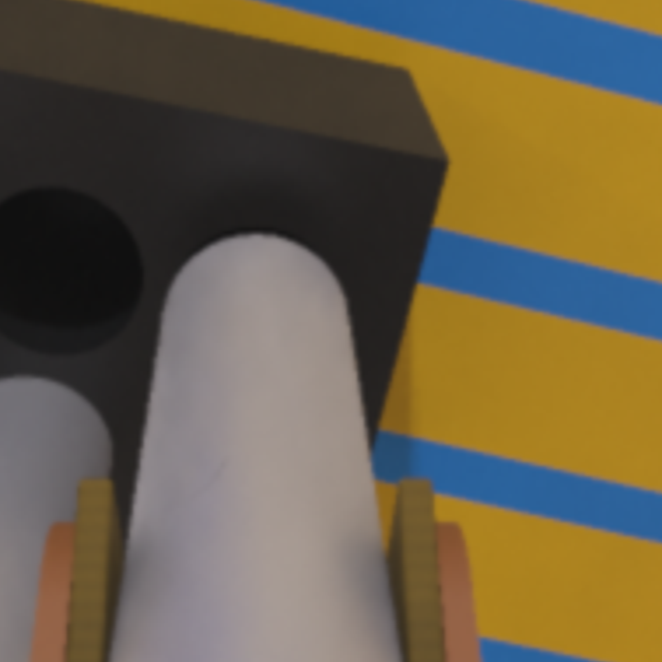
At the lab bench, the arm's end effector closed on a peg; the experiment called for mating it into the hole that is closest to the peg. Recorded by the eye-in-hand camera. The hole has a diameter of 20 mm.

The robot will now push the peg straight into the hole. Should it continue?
No. Shift the peg 0.30 cm away from the viewer. Then slide it straight in.
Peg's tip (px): [255, 325]
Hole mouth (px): [254, 311]
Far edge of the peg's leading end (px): [256, 409]
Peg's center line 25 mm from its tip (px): [255, 421]
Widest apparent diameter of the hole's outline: 173 px
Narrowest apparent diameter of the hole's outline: 163 px
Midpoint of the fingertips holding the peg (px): [255, 545]
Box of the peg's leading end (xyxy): [163, 235, 347, 409]
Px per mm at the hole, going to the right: 8.7
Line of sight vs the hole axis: 20 degrees
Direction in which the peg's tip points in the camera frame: [0.00, -0.49, 0.87]
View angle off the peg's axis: 21 degrees
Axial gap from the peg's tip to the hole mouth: 1.23 cm
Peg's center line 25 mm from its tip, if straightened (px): [256, 422]
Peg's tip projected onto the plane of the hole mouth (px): [255, 286]
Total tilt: 0 degrees
